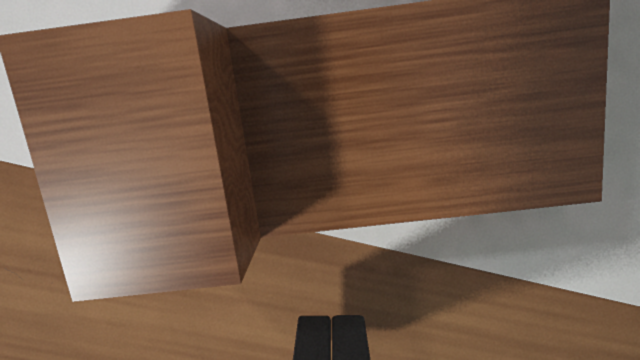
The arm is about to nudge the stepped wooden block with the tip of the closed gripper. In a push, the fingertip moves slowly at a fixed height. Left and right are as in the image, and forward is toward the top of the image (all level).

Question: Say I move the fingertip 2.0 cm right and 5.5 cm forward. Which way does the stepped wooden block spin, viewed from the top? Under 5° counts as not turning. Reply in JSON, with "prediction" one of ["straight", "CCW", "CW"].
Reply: {"prediction": "CCW"}
